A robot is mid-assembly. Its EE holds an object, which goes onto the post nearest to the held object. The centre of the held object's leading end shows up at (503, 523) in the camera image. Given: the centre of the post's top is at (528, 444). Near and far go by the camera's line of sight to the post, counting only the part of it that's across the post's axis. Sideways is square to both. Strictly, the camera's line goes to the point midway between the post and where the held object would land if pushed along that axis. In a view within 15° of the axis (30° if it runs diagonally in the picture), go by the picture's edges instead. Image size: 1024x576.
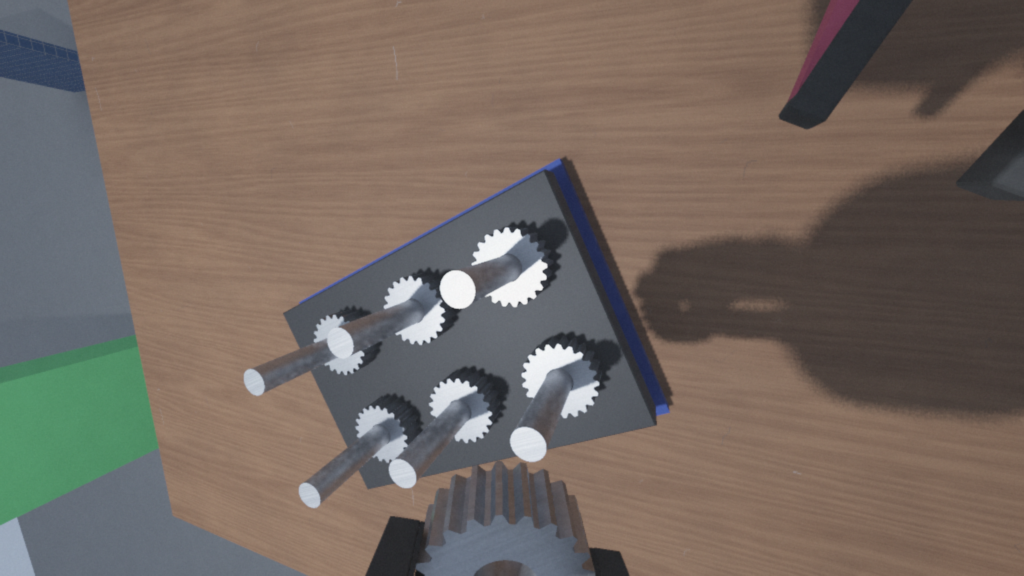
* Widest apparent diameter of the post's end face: 38 px
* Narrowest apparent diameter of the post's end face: 31 px
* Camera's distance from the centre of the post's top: 14.3 cm
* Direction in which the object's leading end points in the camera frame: [-0.02, -0.31, 0.95]
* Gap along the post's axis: 41.0 mm
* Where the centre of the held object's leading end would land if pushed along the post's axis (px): (544, 431)
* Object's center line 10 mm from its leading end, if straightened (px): (487, 559)
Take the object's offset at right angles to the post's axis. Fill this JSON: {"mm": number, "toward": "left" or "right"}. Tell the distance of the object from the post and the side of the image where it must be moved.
{"mm": 3.3, "toward": "left"}
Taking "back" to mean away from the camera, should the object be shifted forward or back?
back
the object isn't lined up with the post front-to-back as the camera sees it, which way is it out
forward, toward the camera
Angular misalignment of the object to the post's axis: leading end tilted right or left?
Left
